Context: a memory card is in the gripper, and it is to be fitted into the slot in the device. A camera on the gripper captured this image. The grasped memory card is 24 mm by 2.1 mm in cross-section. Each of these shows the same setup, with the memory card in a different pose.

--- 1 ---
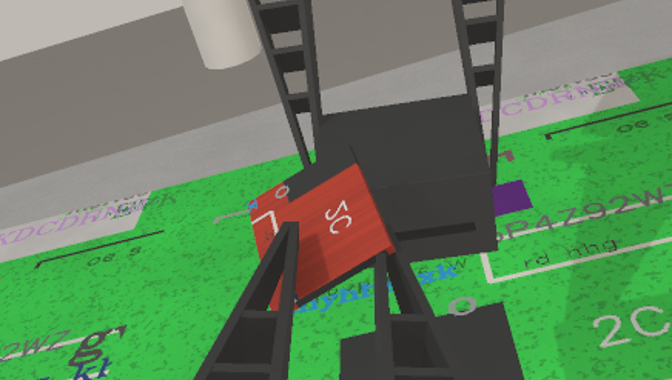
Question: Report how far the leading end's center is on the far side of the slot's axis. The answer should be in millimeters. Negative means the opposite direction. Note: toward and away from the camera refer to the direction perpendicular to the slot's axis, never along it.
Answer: -17.4
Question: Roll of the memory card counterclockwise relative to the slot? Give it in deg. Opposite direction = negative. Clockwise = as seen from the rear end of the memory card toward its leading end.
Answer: 20
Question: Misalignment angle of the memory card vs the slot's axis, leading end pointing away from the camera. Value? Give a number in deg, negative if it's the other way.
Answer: -6
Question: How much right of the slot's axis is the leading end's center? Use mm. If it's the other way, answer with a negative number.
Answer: -25.1
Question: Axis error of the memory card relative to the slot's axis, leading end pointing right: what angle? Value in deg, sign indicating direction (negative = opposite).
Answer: -14
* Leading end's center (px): [299, 175]
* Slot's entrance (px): [420, 233]

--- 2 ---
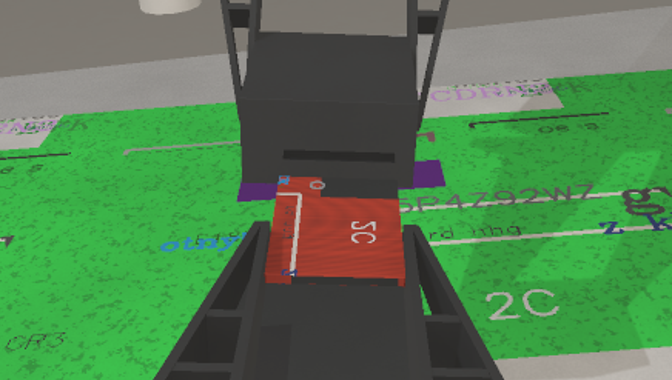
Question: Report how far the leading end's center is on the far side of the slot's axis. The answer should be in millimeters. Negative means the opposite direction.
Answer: 0.0
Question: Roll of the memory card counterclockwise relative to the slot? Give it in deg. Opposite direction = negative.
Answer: 0
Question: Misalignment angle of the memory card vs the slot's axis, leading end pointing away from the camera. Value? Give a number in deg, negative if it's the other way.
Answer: 0
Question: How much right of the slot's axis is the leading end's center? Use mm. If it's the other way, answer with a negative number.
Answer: 0.0
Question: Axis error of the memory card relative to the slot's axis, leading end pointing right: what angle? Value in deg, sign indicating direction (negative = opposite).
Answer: 0
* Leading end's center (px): [338, 181]
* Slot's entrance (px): [339, 156]

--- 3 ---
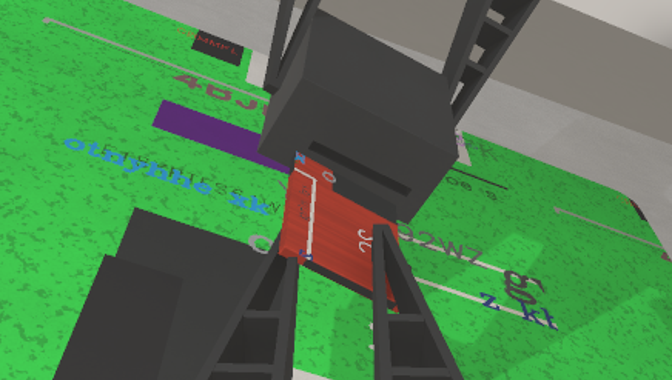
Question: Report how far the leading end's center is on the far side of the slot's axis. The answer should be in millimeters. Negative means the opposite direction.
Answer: -1.6
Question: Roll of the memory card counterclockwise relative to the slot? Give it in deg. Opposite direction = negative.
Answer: -3
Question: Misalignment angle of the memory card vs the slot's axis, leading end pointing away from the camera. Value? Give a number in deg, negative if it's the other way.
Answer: 2
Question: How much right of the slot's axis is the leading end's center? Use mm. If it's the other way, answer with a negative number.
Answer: -3.3
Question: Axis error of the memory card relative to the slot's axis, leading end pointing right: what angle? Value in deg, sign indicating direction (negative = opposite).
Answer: -1
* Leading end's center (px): [344, 181]
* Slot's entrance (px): [360, 169]

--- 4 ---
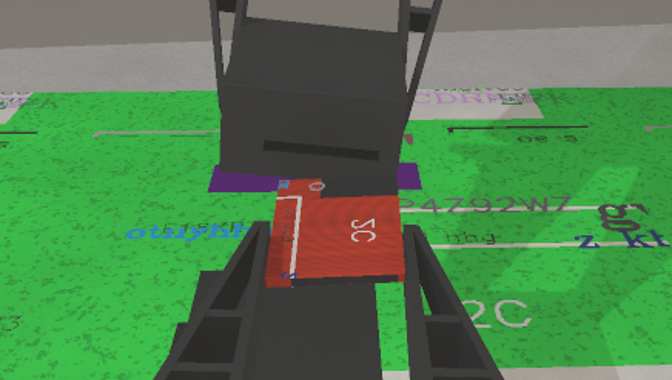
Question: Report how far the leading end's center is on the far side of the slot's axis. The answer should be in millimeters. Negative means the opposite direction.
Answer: 3.9
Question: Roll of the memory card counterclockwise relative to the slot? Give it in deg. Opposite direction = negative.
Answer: 9
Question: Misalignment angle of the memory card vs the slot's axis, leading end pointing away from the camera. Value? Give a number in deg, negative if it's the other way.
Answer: 0
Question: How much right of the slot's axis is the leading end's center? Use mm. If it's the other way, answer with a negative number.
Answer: 3.7
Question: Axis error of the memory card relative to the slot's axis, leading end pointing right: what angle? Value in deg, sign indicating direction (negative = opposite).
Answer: 0
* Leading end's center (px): [338, 181]
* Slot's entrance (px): [321, 150]

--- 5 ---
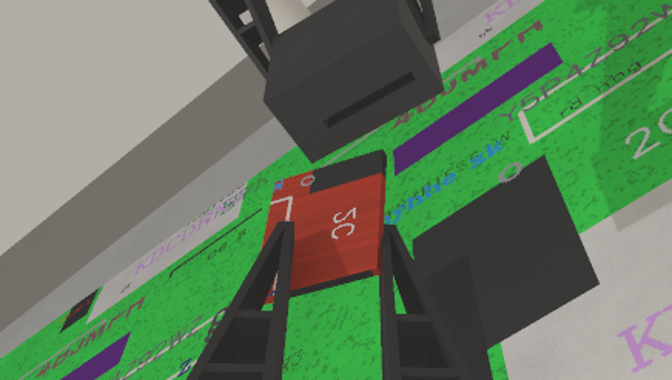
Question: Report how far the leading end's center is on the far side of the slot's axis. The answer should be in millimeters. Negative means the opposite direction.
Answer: -0.8
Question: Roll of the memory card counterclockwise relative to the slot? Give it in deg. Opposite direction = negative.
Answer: -8
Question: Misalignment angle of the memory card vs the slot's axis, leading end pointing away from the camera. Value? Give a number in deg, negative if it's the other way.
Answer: -8
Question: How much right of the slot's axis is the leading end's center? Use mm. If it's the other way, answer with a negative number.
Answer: -8.8
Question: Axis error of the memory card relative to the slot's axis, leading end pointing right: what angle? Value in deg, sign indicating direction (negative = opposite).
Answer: 4
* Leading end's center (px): [330, 168]
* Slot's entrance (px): [368, 100]

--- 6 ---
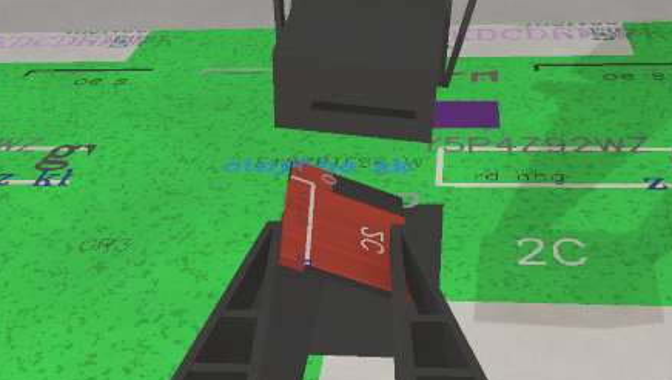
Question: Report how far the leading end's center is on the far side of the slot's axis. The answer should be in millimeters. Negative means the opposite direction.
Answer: 0.0
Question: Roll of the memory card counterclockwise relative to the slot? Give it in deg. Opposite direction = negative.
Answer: -21
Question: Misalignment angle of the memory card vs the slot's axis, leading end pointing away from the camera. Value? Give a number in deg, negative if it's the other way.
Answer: 8
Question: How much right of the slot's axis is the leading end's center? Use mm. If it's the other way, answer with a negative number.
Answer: 0.1
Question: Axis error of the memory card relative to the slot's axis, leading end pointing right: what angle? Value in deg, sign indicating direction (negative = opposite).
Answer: -7
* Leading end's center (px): [346, 182]
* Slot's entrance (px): [363, 110]
